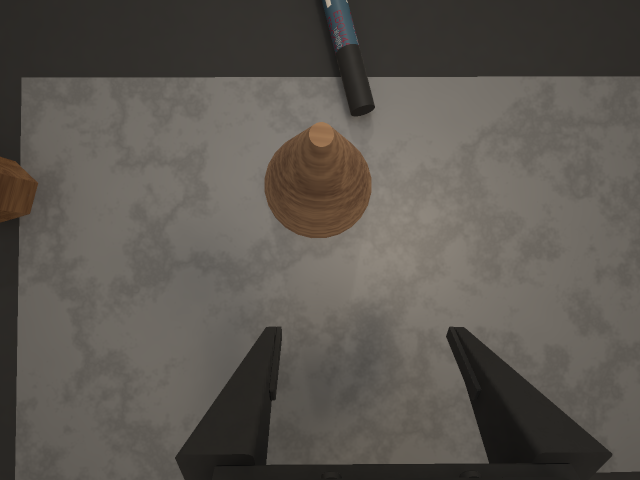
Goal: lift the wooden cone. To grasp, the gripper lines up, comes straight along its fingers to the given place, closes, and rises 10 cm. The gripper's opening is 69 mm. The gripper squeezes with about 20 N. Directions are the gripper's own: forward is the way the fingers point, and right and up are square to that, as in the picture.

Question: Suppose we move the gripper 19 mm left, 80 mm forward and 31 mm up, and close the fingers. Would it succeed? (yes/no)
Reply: yes

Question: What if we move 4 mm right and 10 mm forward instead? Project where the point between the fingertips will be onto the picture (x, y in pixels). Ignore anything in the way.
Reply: (371, 314)

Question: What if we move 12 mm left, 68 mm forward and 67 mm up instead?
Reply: (334, 123)

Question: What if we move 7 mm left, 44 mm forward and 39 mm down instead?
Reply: (338, 319)

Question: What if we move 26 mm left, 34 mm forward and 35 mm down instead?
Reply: (305, 327)
